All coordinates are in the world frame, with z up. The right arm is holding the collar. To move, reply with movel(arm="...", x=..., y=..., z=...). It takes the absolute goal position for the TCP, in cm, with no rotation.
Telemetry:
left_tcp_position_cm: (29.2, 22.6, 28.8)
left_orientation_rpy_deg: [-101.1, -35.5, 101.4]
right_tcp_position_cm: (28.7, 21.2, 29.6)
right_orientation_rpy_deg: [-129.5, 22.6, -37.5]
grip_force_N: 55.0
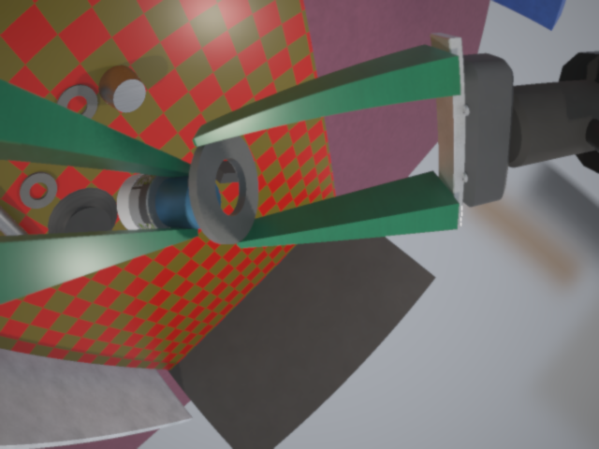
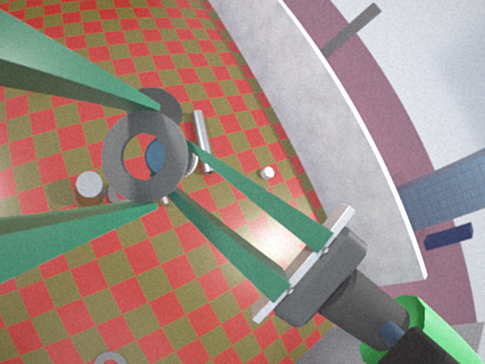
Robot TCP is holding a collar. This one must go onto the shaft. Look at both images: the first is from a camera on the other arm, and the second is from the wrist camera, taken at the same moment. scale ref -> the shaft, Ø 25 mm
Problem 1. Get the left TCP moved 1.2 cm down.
movel(arm="left", x=29.2, y=22.6, z=27.6)
